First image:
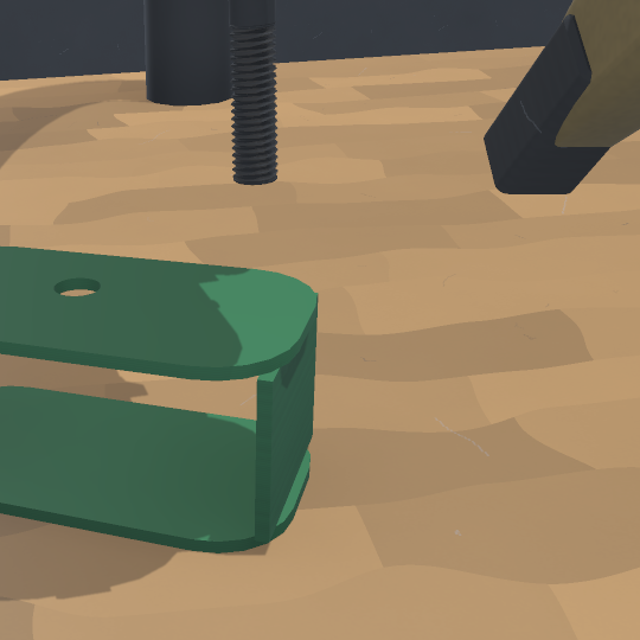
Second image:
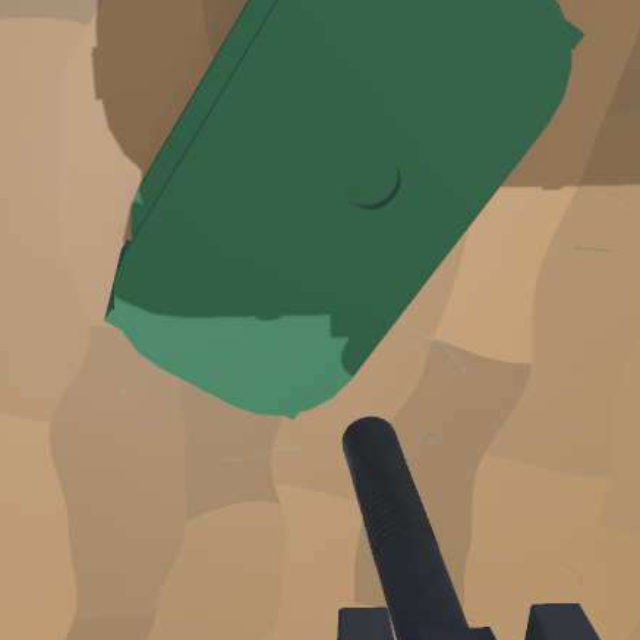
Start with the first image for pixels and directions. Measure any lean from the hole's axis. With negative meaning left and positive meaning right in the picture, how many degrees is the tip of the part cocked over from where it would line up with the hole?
2°
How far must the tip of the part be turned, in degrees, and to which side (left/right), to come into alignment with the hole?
2 degrees, left
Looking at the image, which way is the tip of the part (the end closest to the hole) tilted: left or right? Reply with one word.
right
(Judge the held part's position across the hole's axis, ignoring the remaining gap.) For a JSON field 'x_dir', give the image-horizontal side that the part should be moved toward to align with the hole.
left
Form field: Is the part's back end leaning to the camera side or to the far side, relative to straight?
The back end leans 2° to the far side.
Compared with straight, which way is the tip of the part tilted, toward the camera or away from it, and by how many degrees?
Toward the camera, 2°
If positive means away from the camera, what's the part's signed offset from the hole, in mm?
+8.7 mm
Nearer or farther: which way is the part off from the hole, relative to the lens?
Farther
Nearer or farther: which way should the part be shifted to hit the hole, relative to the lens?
Nearer
